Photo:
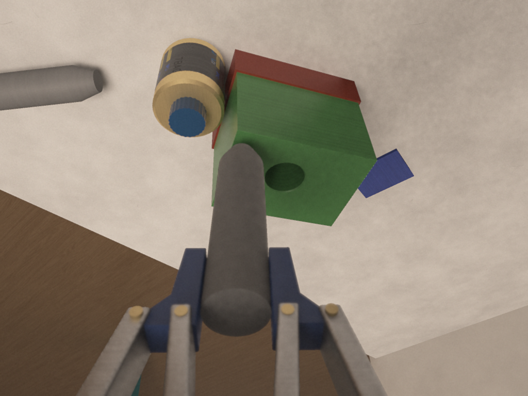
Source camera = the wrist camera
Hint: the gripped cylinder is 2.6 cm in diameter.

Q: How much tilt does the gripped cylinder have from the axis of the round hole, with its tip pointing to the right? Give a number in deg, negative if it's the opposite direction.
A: 0

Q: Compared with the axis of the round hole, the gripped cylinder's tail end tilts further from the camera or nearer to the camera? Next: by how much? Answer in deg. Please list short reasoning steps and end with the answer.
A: Tip at [241, 155]
50 mm back along its center line: [239, 201]
If it were straight, that would be at [242, 219]
The difference has a component of 15.5 px nearer to the camera
At about 1.25 px/mm, that's 15.5 / 1.25 = 12.4 mm
Its tail end leans asin(12.4 / 50) = 14° that way, so its tip points further from the camera
So: nearer, 14°

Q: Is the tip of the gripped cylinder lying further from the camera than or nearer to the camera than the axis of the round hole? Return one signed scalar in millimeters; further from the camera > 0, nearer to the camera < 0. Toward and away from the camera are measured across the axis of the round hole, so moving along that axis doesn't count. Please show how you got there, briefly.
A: Tip at [241, 155], round hole at [284, 178]
Gap along the axis ≈ 4.8 mm
Pushed straight in, it lands at [241, 149]
Its miss has a component of 31.3 px nearer to the camera
Scale that way ≈ 1.13 px/mm
Offset = 31.3 / 1.13 = 27.7 mm
So: -27.7

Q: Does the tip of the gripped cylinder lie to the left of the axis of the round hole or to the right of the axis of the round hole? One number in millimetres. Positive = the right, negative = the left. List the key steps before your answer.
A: Tip at [241, 155], round hole at [284, 178]
Gap along the axis ≈ 4.8 mm
Pushed straight in, it lands at [241, 149]
Its miss has a component of 41.1 px to the left
Scale that way ≈ 1.56 px/mm
Offset = 41.1 / 1.56 = 26.3 mm
So: -26.3
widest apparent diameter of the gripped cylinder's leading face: 26 px
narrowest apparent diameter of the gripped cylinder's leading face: 23 px
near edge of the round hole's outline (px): [284, 163]
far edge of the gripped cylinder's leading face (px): [242, 166]
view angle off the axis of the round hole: 46°
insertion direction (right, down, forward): [-0.05, -0.75, 0.67]
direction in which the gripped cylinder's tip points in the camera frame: [-0.03, -0.56, 0.83]
